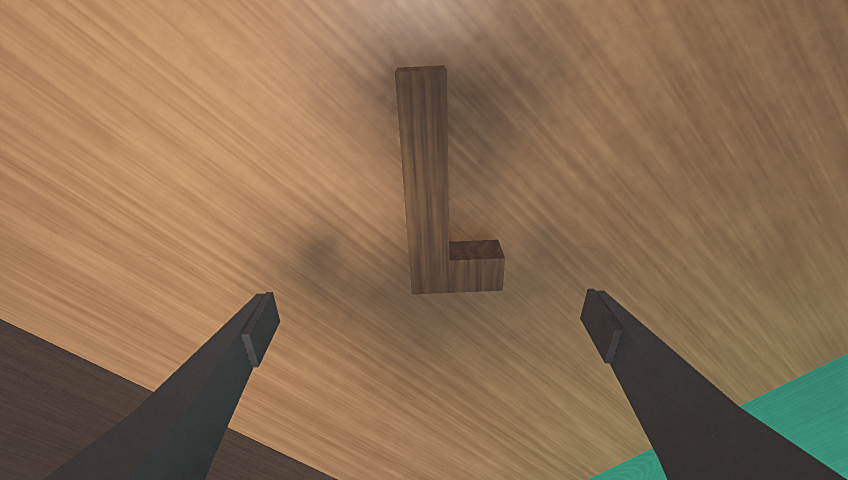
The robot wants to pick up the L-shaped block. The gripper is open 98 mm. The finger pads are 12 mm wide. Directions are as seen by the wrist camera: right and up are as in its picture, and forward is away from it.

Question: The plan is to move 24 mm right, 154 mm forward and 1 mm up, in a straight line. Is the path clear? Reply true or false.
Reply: false

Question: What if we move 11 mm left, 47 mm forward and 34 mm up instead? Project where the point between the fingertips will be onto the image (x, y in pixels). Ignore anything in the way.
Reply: [403, 210]

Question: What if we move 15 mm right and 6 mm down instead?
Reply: [478, 324]
